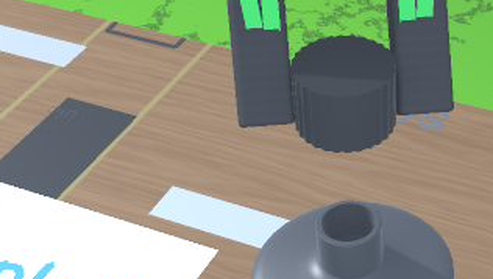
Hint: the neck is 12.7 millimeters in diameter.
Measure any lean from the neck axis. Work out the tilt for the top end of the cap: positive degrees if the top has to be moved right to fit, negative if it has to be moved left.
-2°

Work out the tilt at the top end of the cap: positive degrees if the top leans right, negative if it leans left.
+2°

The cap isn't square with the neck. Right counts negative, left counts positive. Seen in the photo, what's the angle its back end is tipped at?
-2°

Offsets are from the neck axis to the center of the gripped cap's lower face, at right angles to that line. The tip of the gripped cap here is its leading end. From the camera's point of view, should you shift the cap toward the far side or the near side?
The near side

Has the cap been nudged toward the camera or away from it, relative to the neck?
Away from it

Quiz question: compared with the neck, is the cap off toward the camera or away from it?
Away from it

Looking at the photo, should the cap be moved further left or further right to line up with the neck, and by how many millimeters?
Further left, 1.1 mm
